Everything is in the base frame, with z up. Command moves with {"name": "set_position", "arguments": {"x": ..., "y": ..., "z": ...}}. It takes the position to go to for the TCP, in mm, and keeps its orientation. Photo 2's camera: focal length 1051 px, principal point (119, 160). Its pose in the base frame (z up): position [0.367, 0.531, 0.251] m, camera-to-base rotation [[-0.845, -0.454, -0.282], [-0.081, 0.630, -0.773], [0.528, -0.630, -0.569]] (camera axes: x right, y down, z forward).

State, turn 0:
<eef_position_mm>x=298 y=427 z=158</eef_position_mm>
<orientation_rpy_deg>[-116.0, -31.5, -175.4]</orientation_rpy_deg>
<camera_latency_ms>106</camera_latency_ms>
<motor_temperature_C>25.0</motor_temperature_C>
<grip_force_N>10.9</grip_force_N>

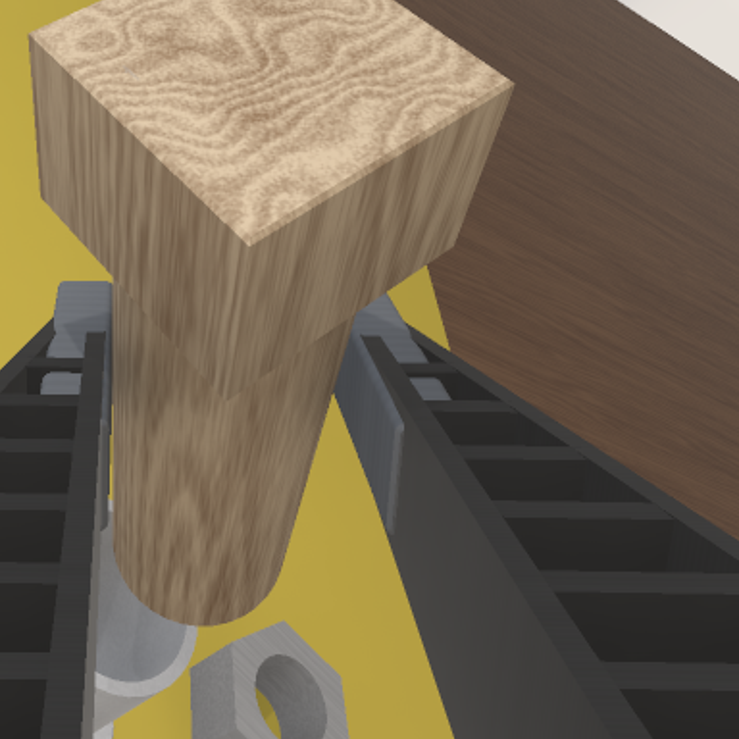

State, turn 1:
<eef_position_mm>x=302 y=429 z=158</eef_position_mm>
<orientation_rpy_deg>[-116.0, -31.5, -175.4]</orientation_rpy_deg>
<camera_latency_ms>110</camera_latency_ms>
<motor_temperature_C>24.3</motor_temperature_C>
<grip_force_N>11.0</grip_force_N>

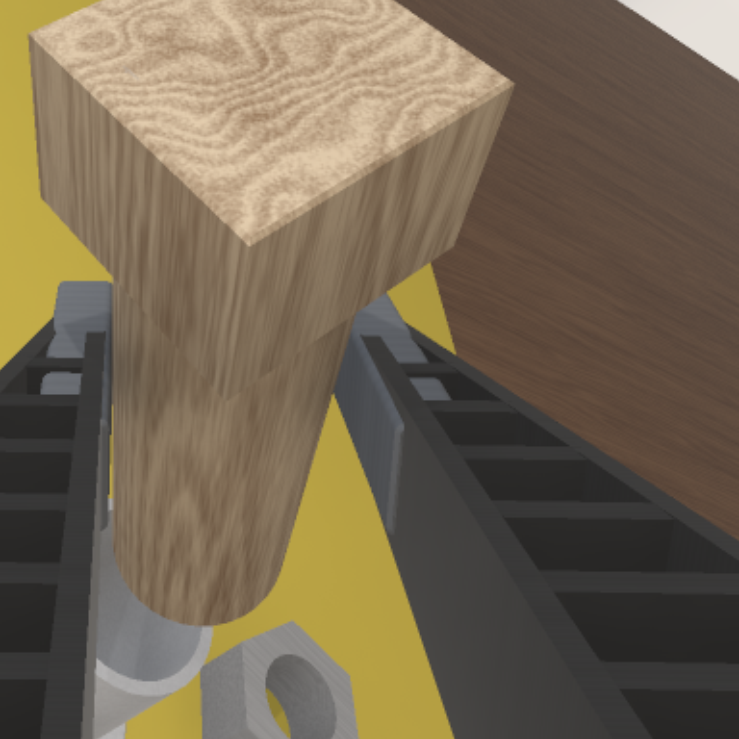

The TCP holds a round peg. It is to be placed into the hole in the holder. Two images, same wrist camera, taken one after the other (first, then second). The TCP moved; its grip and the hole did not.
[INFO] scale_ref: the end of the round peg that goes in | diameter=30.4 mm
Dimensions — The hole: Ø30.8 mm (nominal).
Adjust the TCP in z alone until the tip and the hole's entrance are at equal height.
{"name": "set_position", "arguments": {"x": 302, "y": 429, "z": 143}}
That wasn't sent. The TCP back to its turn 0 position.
{"name": "set_position", "arguments": {"x": 298, "y": 427, "z": 158}}
